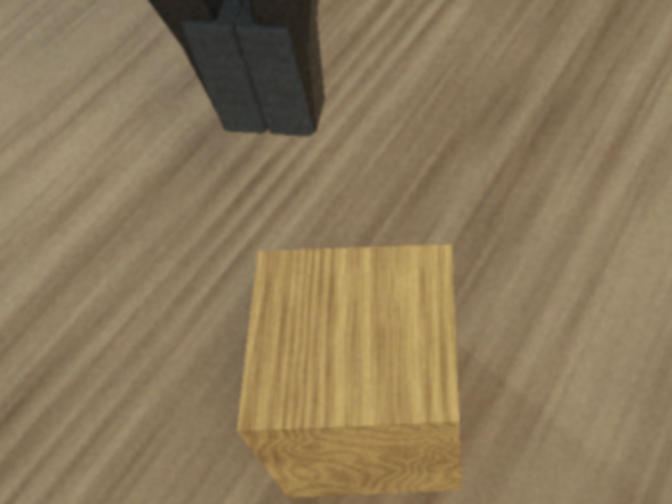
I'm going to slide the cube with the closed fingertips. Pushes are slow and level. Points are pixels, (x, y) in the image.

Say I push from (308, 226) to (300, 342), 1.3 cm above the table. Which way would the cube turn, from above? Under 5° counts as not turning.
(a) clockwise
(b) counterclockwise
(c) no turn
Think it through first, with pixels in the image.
In the image, it goes mostly down.
The center of mass is at (365, 377). Projected to the push's height, it's at (370, 395).
The push's line passes left of the center of mass.
Pushing down, left of the center of mass, turns it counterclockwise.
Answer: b
